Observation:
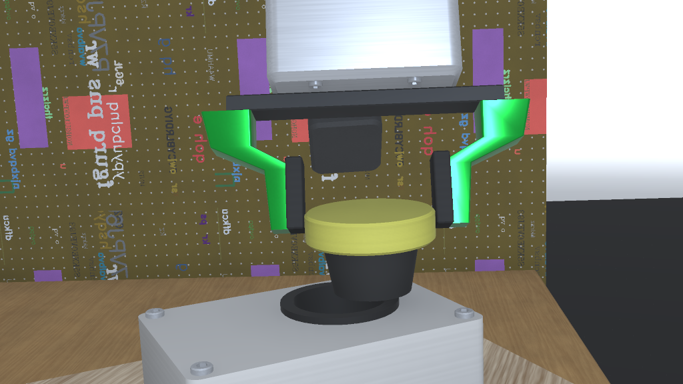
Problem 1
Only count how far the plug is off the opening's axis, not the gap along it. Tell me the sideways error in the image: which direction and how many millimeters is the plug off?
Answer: Right, 12 mm
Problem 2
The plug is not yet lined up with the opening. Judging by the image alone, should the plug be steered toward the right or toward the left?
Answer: Toward the left
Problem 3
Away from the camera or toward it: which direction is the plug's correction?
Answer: Toward the camera.
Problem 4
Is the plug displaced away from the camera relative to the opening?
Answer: Yes
